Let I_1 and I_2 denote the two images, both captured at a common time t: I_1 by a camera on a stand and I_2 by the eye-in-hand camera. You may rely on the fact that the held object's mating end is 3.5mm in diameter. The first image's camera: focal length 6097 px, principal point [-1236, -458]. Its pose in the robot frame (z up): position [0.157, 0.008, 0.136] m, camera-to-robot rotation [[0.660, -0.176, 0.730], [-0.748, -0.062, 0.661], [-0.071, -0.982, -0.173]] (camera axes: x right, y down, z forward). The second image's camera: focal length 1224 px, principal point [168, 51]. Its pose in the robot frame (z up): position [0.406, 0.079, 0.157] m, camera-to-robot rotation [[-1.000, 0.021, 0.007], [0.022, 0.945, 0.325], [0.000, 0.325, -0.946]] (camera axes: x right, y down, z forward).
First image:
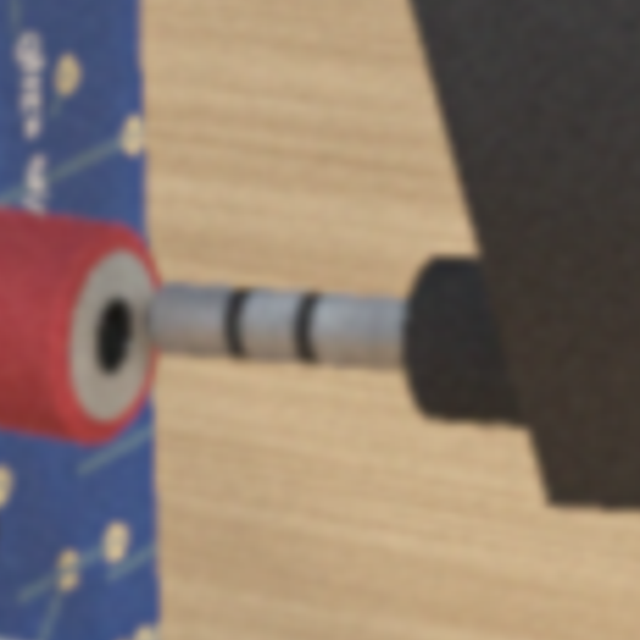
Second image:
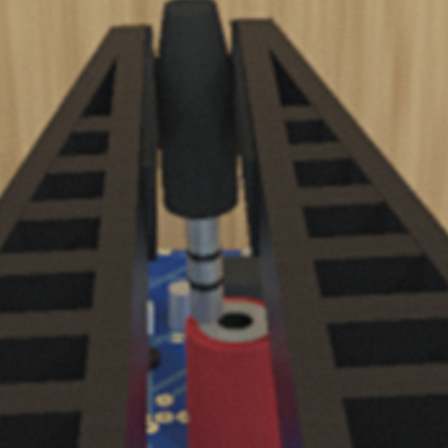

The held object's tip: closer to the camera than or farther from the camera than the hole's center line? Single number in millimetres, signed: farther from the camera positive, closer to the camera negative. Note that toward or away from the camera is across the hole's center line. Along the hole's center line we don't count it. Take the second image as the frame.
-0.3
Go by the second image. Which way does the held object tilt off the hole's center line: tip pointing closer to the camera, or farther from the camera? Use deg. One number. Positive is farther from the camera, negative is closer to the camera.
4
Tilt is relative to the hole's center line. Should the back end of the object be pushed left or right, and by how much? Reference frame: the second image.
Right, 2°
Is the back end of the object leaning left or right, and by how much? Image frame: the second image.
Left, 2°
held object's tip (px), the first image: [158, 317]
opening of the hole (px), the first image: [113, 335]
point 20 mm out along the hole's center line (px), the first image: [513, 402]
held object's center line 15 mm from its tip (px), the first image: [458, 339]
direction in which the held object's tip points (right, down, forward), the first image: [-0.76, 0.02, 0.64]
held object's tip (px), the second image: [207, 316]
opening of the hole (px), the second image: [235, 321]
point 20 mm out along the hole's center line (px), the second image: [234, 145]
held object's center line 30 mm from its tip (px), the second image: [192, 52]
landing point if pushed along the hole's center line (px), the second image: [207, 322]
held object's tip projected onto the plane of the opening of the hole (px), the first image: [143, 315]
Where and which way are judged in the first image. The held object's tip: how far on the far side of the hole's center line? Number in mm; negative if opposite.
2.7
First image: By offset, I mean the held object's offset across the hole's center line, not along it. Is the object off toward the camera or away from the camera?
away from the camera
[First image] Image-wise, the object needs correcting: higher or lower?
Lower
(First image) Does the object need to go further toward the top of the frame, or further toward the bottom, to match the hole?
Further toward the bottom
